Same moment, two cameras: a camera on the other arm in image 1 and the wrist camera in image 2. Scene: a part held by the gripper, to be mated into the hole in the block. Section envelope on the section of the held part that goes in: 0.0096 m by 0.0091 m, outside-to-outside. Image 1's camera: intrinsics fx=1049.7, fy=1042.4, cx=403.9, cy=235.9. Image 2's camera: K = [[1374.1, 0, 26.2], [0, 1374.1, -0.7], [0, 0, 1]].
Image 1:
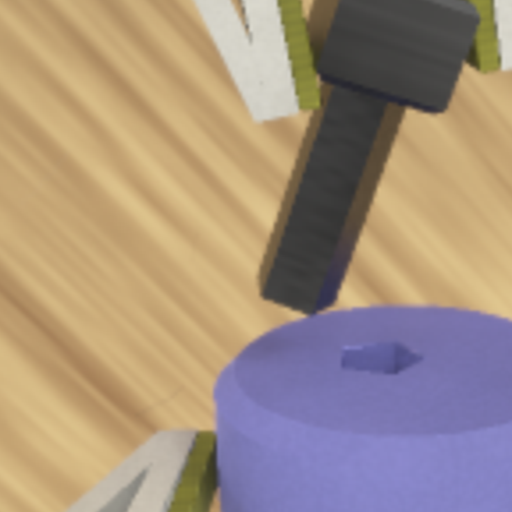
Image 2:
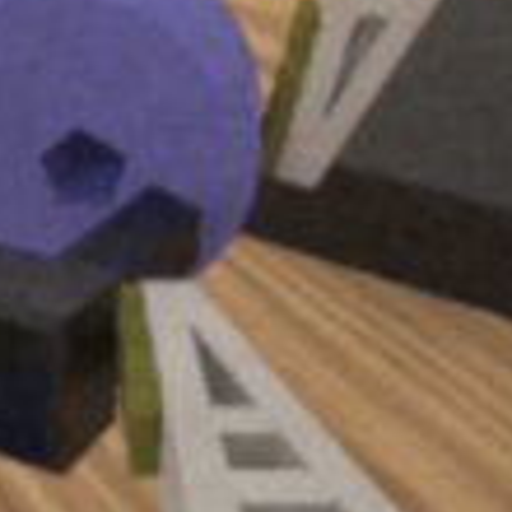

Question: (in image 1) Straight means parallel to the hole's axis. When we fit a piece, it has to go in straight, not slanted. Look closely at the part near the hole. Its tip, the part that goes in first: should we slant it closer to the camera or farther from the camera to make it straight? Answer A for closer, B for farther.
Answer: A
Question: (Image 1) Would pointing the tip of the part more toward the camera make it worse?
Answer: No
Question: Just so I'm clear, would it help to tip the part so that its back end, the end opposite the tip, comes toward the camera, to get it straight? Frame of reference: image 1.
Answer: No
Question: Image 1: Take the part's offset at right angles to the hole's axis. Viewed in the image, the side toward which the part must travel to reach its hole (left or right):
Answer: Right
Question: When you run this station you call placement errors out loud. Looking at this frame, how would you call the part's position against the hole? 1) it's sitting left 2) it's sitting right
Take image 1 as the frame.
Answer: 1
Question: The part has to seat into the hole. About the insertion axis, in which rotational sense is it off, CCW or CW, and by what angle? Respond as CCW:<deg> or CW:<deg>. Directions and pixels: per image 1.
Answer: CCW:13
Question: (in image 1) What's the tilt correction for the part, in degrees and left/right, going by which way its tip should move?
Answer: 19° right
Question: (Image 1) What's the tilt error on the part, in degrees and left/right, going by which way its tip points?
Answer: 19° left
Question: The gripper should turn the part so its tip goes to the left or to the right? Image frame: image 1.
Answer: So the tip goes to the right.
